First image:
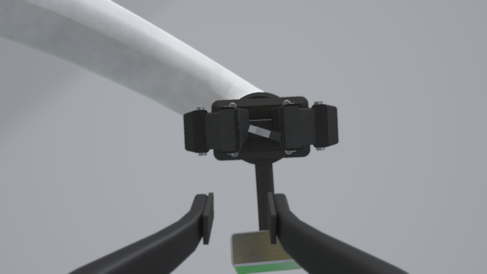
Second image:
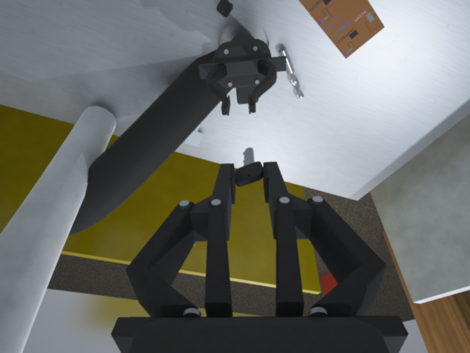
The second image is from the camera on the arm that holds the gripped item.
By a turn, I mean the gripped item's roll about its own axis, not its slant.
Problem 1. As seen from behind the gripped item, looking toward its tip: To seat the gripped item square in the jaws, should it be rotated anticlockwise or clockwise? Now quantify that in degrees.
19.8 deg clockwise
